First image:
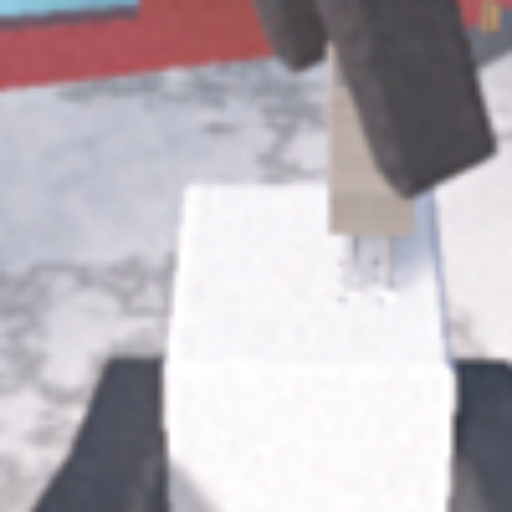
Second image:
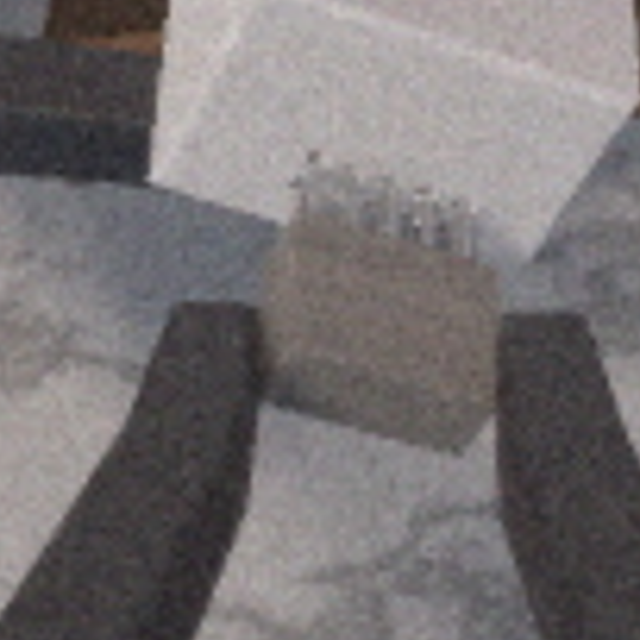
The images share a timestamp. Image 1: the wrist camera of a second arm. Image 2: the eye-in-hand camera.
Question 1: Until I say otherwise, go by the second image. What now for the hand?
It's lined up and straight, so guide it straight in.
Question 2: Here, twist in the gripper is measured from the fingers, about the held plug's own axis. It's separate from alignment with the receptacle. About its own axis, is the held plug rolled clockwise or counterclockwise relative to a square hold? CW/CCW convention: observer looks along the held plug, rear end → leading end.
Clockwise
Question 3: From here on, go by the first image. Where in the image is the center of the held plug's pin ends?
[366, 250]
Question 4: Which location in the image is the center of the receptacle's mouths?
[365, 261]
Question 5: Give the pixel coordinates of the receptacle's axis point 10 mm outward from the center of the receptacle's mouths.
[367, 172]
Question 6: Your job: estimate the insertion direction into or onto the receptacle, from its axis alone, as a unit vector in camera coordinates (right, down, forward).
[0.03, 0.88, 0.48]
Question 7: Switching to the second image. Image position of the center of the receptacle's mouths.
[383, 195]
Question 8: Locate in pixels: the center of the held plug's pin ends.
[382, 205]
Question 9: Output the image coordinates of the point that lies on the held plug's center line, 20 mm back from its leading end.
[377, 382]
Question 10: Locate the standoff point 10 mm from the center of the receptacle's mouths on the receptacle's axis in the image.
[381, 279]
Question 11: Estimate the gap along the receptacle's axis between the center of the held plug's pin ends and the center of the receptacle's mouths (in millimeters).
1.2 mm
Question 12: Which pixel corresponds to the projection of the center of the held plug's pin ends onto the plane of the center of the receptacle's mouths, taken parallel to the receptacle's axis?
[383, 195]
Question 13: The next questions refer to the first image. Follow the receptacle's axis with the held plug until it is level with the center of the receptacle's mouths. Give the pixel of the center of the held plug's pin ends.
[365, 261]
